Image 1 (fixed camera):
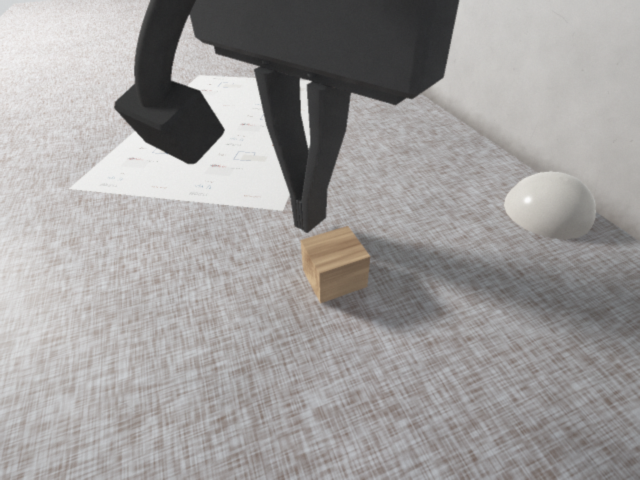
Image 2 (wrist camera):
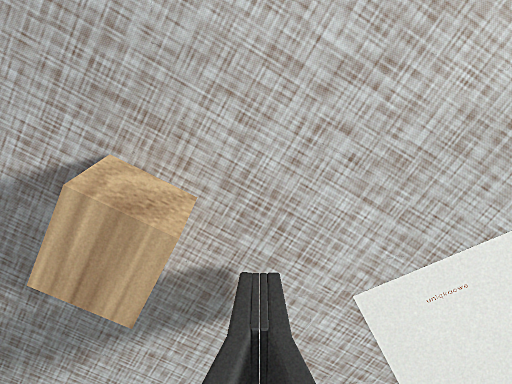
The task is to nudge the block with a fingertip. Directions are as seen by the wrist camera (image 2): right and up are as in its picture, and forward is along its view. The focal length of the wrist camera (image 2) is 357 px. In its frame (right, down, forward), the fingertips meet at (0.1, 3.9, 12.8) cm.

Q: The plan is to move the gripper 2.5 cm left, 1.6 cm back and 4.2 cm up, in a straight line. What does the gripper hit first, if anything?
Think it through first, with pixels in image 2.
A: Path of the gripper's tip: (259, 300) to (180, 183)
Height above the table: 1.1 cm to 1.1 cm
After 2.9 cm, a finger hits the block at (177, 238).
Answer: The block
